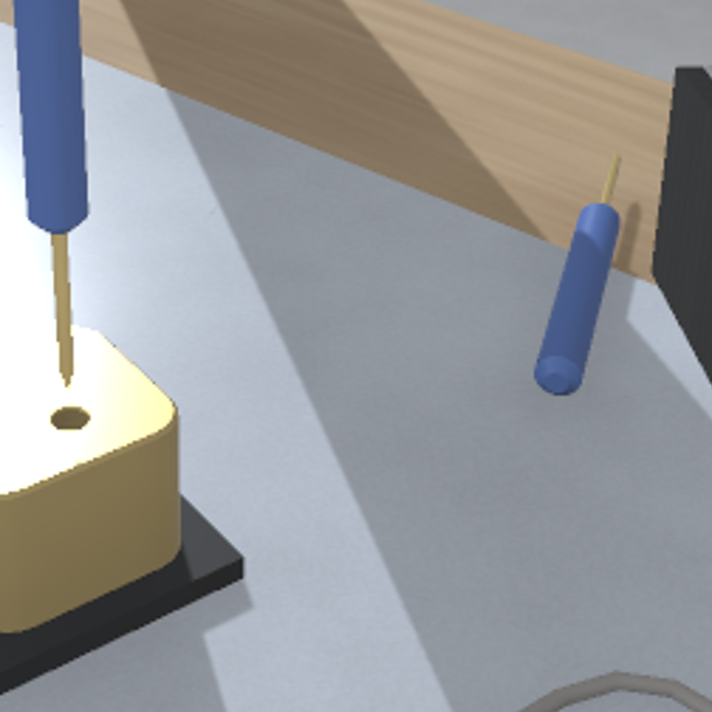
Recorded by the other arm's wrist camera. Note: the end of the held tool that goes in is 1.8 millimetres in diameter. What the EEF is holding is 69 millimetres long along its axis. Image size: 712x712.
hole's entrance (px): [69, 418]
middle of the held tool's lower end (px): [67, 389]
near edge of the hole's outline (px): [70, 429]
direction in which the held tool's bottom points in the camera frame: [0.01, 0.87, 0.49]
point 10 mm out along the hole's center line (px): [65, 348]
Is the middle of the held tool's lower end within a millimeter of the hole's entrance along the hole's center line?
no
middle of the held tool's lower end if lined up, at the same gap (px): [68, 386]
